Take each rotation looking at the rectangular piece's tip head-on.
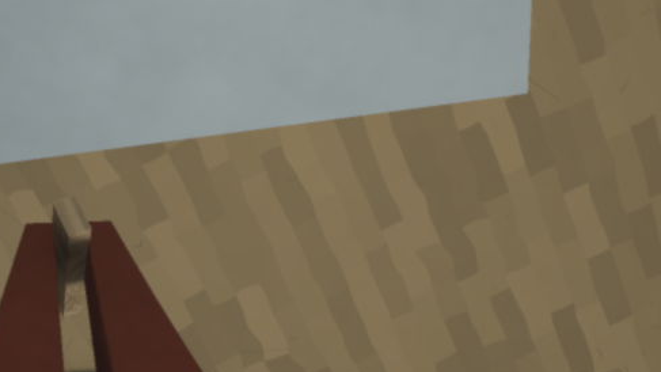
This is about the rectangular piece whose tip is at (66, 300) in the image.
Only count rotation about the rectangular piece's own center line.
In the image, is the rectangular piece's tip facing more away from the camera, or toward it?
Away
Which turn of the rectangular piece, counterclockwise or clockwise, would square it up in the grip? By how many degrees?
Counterclockwise, 22 degrees
